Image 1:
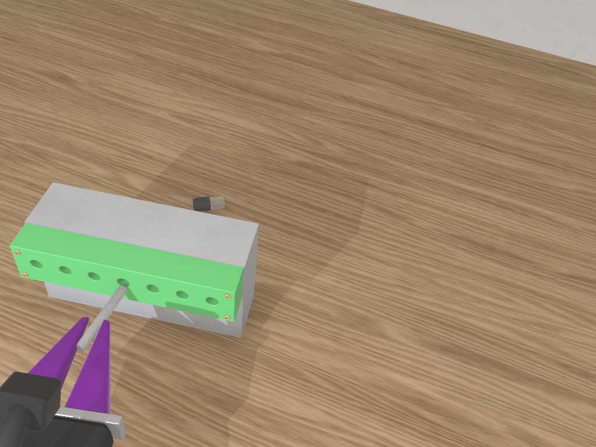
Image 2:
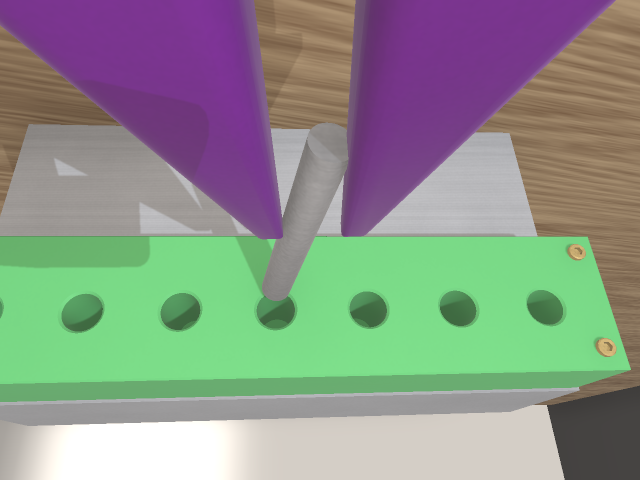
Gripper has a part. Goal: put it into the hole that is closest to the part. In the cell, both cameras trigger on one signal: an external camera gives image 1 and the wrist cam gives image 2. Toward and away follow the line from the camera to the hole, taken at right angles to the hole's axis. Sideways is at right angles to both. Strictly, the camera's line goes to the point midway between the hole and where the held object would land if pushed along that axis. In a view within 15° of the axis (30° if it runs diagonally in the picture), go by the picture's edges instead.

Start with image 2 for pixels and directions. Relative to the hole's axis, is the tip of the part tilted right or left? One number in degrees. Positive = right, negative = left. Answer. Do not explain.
-9
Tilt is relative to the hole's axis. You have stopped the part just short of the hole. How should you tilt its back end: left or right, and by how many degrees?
Left, 9°
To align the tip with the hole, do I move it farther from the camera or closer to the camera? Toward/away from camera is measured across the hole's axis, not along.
closer
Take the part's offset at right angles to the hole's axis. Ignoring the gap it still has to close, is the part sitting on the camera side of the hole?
No
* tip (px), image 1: (123, 288)
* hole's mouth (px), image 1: (123, 283)
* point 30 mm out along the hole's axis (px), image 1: (107, 313)
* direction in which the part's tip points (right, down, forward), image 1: [0.33, -0.66, 0.68]
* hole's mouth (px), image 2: (275, 309)
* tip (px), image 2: (276, 287)
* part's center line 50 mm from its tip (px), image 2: (318, 175)
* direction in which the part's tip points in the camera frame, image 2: [-0.22, 0.45, 0.87]
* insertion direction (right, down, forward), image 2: [-0.07, 0.45, 0.89]
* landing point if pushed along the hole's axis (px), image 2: (276, 289)
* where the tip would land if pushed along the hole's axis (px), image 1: (123, 287)
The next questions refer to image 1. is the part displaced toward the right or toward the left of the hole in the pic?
toward the right
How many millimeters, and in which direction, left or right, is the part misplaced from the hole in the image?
2 mm, right
